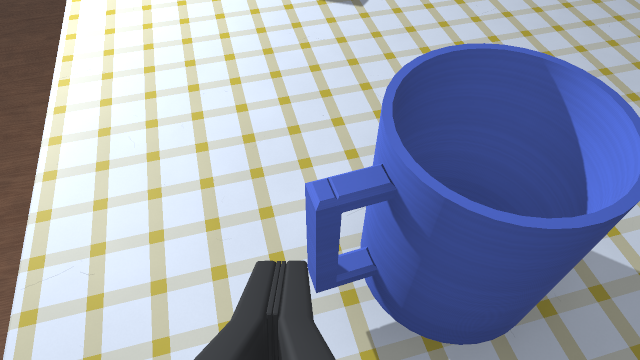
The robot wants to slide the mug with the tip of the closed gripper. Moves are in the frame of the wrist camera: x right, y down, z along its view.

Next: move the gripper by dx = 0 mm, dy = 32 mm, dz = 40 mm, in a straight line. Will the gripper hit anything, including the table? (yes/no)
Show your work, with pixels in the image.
Path of the gripper's tip: [282, 292] to [290, 347]
Height above the table: 73 mm to 22 mm
Nothing is in the way.
Answer: no

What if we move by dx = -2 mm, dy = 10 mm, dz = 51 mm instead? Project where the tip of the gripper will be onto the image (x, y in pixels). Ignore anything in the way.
[287, 285]

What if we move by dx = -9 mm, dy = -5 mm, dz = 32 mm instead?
[266, 256]

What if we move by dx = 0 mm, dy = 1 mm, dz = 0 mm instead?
[282, 296]
